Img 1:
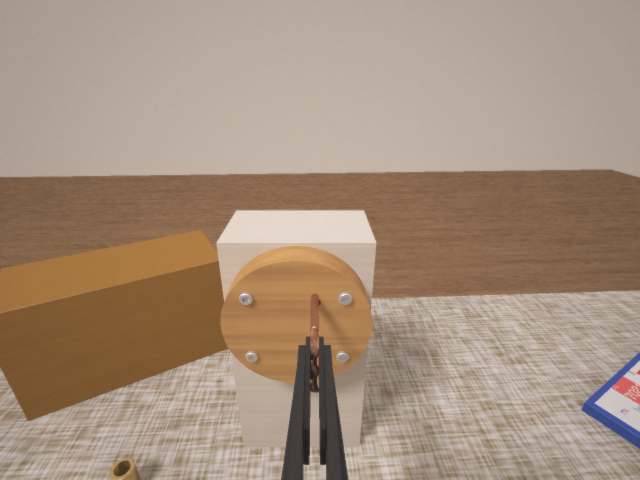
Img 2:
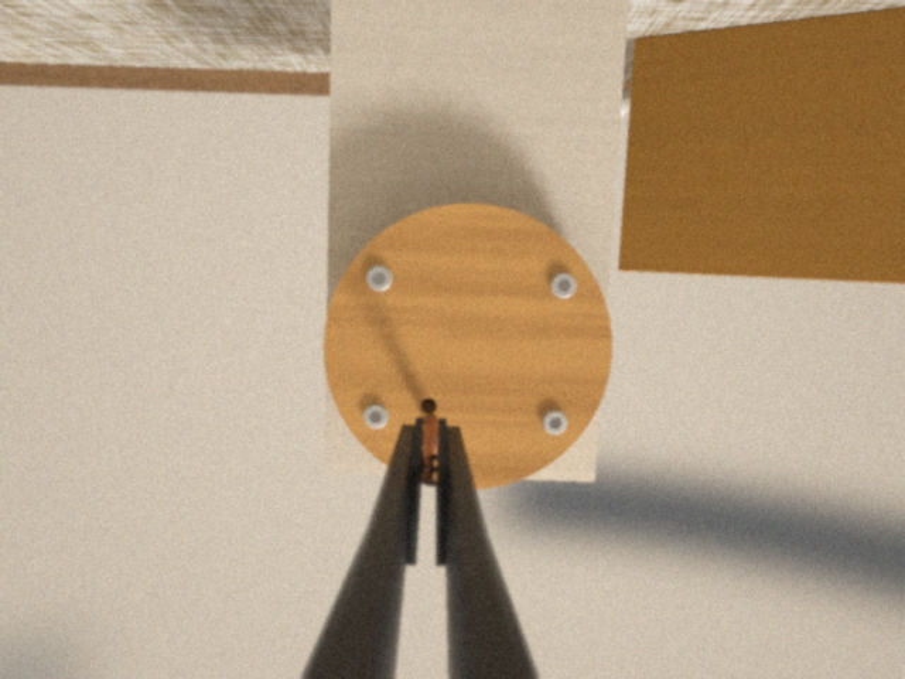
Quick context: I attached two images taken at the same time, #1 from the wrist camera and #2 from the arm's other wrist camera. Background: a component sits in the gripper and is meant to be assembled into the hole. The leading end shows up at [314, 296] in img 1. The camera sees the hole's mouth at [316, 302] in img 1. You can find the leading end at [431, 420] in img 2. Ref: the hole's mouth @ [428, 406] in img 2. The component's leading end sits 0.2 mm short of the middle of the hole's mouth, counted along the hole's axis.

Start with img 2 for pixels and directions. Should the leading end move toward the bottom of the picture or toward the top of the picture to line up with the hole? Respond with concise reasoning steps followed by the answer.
Leading end at [431, 420], hole at [428, 406]
Gap along the axis ≈ 0.2 mm
Pushed straight in, it lands at [431, 420]
Its miss has a component of 14.2 px toward the bottom of the picture
Scale that way ≈ 3.88 px/mm
Offset = 14.2 / 3.88 = 3.7 mm
Answer: Up

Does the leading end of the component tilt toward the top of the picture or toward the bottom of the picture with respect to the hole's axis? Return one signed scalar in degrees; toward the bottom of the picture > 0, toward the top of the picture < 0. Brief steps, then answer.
Leading end at [431, 420]
50 mm back along its center line: [429, 480]
If it were straight, that would be at [429, 485]
The difference has a component of 5.5 px toward the top of the picture
At about 5.34 px/mm, that's 5.5 / 5.34 = 1.0 mm
Its back end leans asin(1.0 / 50) = 1° that way, so its leading end points toward the bottom of the picture
Answer: +1
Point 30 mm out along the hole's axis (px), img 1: [316, 349]
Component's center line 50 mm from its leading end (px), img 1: [314, 387]
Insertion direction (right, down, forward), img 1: [0.00, -0.42, 0.91]
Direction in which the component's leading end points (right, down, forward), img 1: [0.00, -0.43, 0.90]
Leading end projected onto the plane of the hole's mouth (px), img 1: [314, 296]

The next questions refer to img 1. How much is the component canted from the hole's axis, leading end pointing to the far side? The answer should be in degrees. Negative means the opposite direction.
-1

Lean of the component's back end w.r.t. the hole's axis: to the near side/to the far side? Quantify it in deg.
Far side, 1 deg
